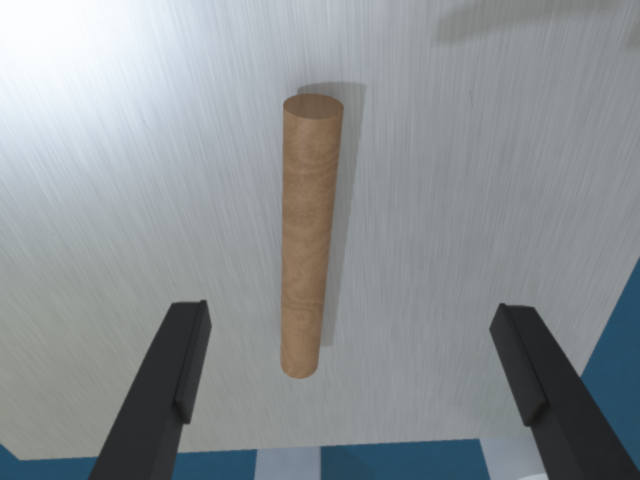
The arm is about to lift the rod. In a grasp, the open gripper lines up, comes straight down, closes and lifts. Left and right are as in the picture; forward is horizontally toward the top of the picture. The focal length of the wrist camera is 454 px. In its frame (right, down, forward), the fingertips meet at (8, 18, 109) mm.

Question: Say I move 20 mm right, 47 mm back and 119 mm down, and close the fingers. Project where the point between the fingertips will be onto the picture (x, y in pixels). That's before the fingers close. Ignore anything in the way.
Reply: (374, 194)

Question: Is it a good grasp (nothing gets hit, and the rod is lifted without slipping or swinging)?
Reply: No.
